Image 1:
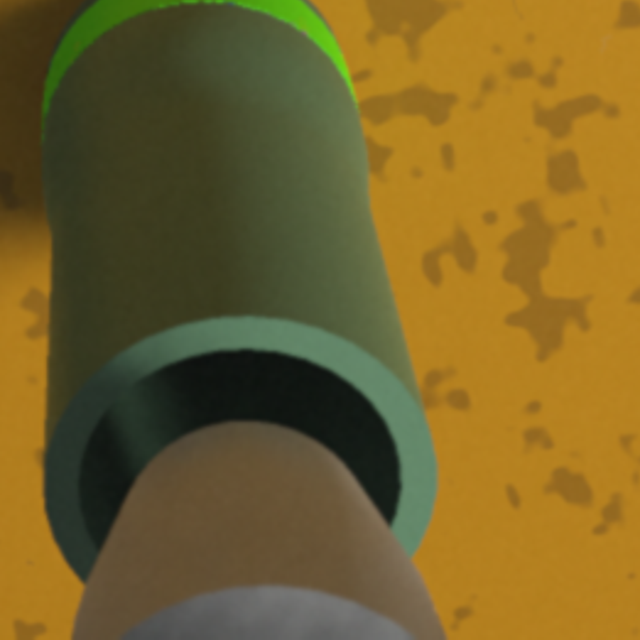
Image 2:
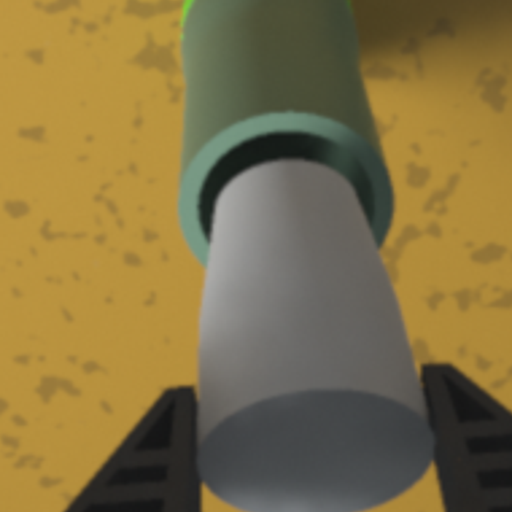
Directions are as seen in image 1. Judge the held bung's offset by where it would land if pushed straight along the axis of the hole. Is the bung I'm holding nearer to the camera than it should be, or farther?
It's farther than it should be.
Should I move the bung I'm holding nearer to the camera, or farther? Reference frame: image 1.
I should move it nearer.
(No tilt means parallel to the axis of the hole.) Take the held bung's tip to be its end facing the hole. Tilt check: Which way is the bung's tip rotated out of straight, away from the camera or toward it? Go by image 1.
The tip is rotated 15° away from the camera.
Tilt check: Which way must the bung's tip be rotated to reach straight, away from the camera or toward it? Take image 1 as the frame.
The tip must be rotated 15° toward the camera.
